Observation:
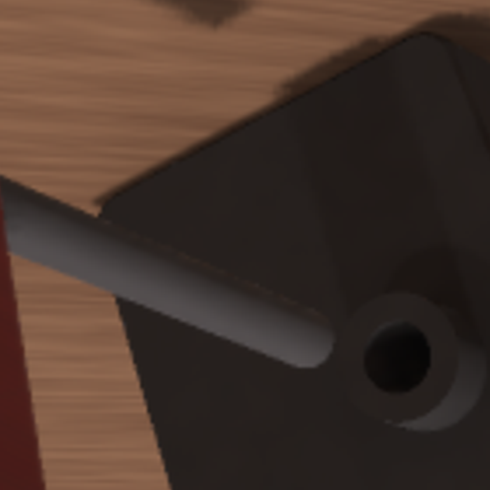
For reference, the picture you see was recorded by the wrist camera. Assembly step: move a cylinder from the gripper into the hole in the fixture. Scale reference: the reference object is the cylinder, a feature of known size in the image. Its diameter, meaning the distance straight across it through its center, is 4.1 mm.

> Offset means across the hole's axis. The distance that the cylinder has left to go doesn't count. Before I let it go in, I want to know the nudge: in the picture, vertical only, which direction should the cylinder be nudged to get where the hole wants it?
Up

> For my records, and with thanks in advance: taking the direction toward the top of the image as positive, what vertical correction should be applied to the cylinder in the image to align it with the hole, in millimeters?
+1 mm

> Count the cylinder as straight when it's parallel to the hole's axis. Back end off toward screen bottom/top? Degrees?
Toward screen top, 2.7°

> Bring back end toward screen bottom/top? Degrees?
Toward screen bottom, 2.7°

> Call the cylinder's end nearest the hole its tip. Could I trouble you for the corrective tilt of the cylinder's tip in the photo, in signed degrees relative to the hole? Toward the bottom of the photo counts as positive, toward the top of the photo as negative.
-2.7°

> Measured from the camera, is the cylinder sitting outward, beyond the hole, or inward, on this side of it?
Inward

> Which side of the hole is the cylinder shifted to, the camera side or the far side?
The camera side, 1 mm.

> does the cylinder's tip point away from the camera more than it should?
no
